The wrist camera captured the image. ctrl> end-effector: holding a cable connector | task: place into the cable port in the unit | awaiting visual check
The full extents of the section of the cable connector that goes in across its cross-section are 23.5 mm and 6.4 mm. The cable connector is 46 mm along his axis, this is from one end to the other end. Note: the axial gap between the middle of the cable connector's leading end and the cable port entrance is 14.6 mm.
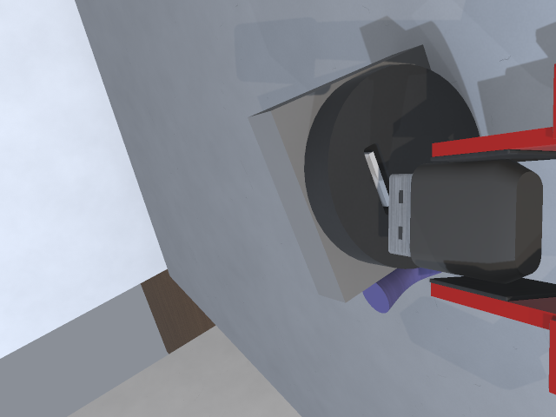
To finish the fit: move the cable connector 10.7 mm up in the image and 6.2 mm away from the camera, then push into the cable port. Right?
Not yet. Swing the cable connector's back end 2° away from the camera, pivoting on its tip. Turn it 25° counterclockwise, as seen from its back end. Then make that move, and slide it straight in.
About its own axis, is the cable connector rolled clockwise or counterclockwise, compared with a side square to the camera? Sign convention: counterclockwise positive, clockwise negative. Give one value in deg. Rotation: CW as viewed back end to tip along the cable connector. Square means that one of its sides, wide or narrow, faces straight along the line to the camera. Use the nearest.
4
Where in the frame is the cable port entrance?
x=382, y=179
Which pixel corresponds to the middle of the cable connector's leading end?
x=396, y=213
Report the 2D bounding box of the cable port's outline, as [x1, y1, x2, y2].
[362, 141, 400, 216]
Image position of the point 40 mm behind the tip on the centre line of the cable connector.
x=507, y=221
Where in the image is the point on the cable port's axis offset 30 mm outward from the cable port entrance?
x=452, y=177
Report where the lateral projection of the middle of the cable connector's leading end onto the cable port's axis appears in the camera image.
x=413, y=178
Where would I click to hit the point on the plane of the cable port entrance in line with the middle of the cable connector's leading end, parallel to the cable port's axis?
x=366, y=212
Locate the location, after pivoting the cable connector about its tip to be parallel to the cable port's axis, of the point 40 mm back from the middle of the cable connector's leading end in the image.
x=512, y=219
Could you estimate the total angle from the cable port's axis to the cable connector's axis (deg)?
2°
